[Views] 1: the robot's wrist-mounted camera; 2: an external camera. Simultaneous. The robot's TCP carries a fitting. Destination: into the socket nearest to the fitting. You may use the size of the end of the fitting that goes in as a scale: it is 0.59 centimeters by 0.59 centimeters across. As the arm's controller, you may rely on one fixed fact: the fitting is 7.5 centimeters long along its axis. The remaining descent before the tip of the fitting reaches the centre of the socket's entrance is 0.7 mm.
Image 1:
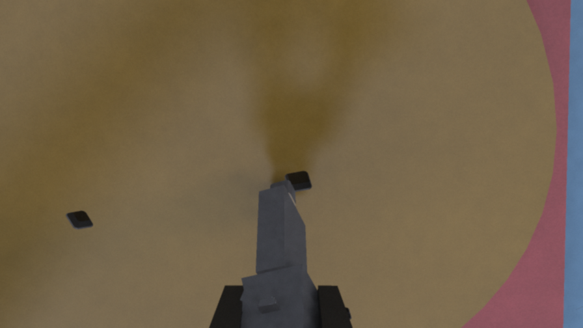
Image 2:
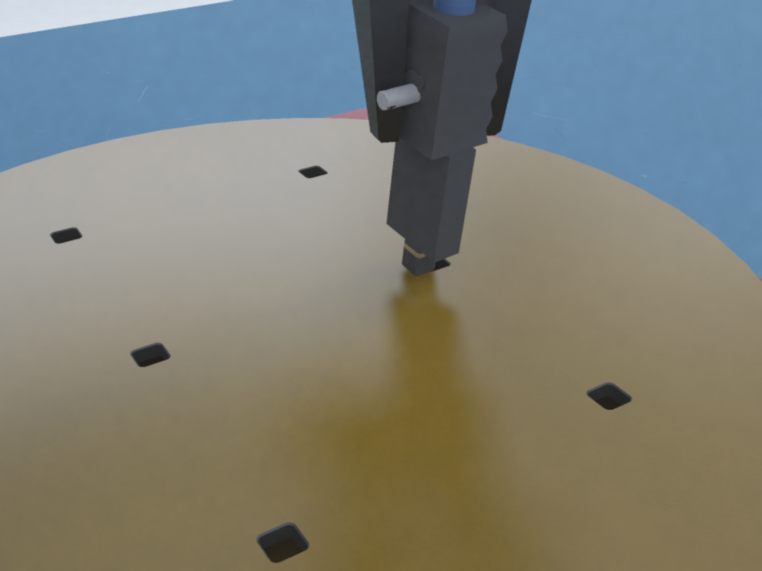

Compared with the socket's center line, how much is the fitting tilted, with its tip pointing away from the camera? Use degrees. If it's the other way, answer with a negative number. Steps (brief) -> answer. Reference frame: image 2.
If it were straight, the fitting would be seen about 59° from end-on
It's seen about 54° from end-on
Its back end leans 59 - 54 = 5° nearer to the camera, so its tip points further from the camera
Answer: 5

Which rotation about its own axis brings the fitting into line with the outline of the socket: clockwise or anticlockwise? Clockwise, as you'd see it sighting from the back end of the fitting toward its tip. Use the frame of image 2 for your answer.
Clockwise

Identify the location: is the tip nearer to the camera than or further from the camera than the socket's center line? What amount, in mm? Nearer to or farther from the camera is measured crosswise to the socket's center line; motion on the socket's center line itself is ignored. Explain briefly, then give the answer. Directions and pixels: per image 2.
Image 2: tip at (418, 266), socket at (432, 262)
Image 1: tip at (282, 188), socket at (298, 181)
Let g be the gap along the axis, d the offset away from image 2's camera, and s the offset to the right in image 2
s ≈ -3.3 mm
In image 2 it looks -1.1 mm out along the axis: 0.86 g + 0.51 d = -1.1
In image 1 it looks 2.1 mm out along the axis: 0.62 g - 0.75 d + 0.24 s = 2.1
Solving: g = 0.7 mm, d = -3.3 mm
Answer: Nearer, 3.3 mm

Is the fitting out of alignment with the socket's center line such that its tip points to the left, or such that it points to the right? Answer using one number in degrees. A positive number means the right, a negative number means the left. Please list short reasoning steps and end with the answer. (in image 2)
Tip at (418, 266)
50 mm back along its center line: (446, 60)
If it were straight, that would be at (422, 50)
The difference has a component of 24.3 px to the right
At about 5.08 px/mm, that's 24.3 / 5.08 = 4.8 mm
Its back end leans asin(4.8 / 50) = 6° that way, so its tip points to the left
Answer: -6

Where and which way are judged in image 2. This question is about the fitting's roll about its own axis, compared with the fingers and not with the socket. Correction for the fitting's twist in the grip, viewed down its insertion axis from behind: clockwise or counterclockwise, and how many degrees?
Clockwise 21°

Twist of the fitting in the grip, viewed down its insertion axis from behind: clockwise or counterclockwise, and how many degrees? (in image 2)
Counterclockwise 21°
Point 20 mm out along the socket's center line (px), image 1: (295, 230)
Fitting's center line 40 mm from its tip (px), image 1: (283, 312)
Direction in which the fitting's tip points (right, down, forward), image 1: [-0.01, -0.68, 0.73]
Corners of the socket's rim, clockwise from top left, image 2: (414, 260), (436, 253), (451, 264), (429, 272)
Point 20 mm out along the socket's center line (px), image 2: (435, 183)
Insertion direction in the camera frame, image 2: [0.00, 0.85, 0.53]
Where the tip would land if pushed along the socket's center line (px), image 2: (417, 269)
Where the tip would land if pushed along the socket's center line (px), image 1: (283, 186)

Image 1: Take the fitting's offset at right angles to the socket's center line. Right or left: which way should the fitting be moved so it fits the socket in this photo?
right

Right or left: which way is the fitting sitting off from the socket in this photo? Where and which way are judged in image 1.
left

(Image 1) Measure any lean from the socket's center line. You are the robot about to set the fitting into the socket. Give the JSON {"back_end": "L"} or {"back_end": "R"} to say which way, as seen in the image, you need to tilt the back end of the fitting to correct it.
{"back_end": "L"}
